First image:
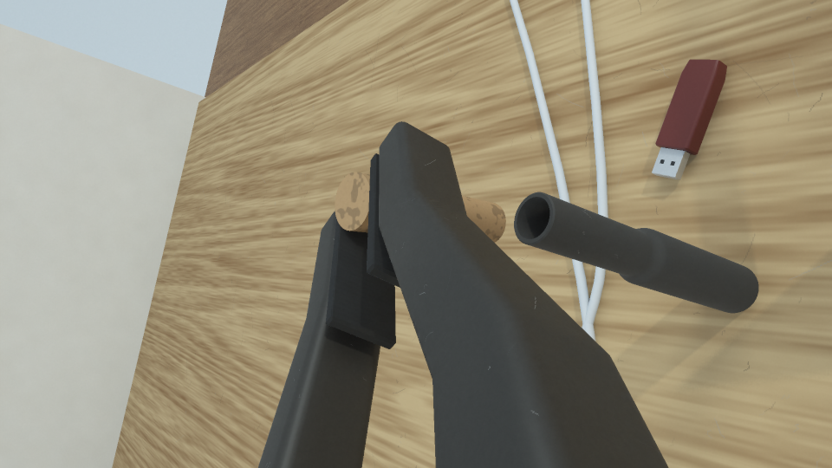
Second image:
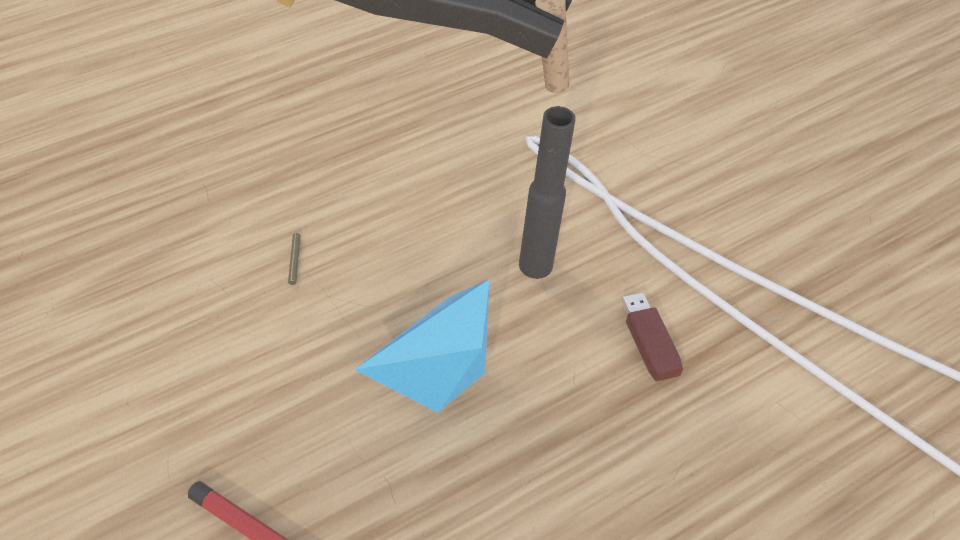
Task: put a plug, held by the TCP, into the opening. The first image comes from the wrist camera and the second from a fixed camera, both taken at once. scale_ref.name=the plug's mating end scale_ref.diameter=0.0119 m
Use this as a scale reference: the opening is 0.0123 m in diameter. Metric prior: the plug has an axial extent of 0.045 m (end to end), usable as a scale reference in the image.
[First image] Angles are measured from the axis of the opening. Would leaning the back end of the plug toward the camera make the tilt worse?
Yes
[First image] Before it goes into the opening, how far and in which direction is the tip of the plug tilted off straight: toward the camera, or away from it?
9° away from the camera
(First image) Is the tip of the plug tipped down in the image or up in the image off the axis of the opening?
up
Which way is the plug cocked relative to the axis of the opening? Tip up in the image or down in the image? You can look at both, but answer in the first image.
up
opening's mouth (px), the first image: (532, 217)
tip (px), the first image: (489, 223)
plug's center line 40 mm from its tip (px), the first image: (371, 204)
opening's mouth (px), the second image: (559, 116)
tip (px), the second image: (557, 84)
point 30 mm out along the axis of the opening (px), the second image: (567, 67)
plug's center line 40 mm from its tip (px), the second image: (551, 11)
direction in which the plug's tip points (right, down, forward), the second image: [0.13, 0.65, 0.75]
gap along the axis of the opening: 15 mm
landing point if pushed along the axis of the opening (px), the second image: (553, 109)
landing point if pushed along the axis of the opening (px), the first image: (529, 236)
